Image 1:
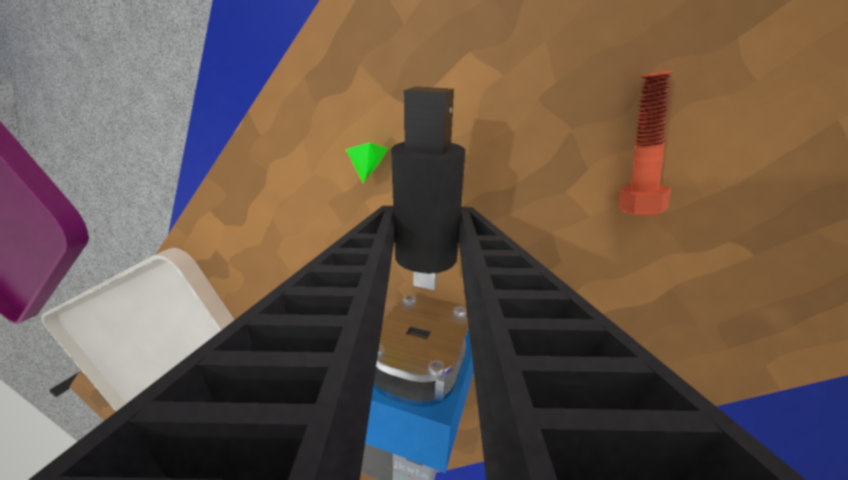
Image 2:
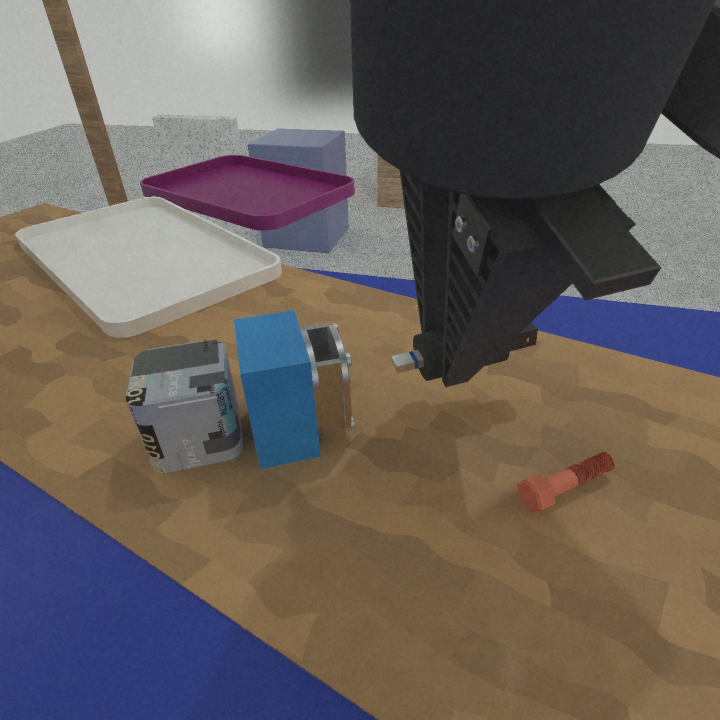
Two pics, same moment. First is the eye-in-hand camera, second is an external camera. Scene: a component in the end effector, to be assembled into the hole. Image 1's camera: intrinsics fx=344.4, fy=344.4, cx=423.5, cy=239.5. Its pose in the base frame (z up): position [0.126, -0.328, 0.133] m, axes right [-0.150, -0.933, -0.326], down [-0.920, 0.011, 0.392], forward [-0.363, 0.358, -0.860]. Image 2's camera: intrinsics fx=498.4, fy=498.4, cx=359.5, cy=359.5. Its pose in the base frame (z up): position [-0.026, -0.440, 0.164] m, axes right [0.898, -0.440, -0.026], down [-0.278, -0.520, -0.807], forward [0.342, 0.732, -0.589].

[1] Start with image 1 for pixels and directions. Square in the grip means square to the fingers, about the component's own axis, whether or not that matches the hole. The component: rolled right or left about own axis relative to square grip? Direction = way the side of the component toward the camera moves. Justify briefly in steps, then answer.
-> Across its tip, its midline runs from x=415, y=282 to x=435, y=286
Square in the fingers, that would run from x=415, y=284 to x=435, y=284
So it's rolled about 18° left
=> left

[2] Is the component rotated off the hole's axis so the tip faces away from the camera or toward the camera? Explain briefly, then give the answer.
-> If it were straight, the component would be seen about 57° from end-on
It's seen about 52° from end-on
Its rear end leans 57 - 52 = 5° toward the camera, so its tip points away from the camera
=> away

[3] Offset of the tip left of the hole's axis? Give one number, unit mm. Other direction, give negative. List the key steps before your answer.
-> Tip at x=425, y=284, hole at x=418, y=332
Gap along the axis ≈ 24.3 mm
Pushed straight in, it lands at x=423, y=335
Its miss has a component of 4.9 px right
Scale that way ≈ 2.47 px/mm
Offset = 4.9 / 2.47 = 2.0 mm
=> -2.0

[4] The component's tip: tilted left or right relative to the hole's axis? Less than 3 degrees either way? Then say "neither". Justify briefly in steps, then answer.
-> Tip at x=425, y=284
50 mm back along its center line: x=428, y=151
If it were straight, that would be at x=431, y=148
The difference has a component of 3.1 px left
At about 3.27 px/mm, that's 3.1 / 3.27 = 0.9 mm
Its rear end leans asin(0.9 / 50) = 1° that way, so its tip points right
=> neither

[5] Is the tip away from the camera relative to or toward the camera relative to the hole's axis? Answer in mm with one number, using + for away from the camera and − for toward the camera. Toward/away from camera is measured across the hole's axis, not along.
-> -1.8

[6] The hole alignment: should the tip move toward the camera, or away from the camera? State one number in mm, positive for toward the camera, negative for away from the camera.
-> -1.8
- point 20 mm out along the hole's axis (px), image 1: x=420, y=291
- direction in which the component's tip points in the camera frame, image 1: [-0.01, 0.86, 0.51]
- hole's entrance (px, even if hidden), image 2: x=341, y=373
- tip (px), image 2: x=394, y=364
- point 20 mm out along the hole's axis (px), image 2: x=383, y=365
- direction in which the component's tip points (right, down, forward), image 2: [-0.96, 0.24, -0.13]
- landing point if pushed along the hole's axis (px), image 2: x=342, y=374

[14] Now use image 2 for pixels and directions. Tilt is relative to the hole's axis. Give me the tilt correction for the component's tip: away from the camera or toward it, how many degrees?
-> Toward the camera, 4°
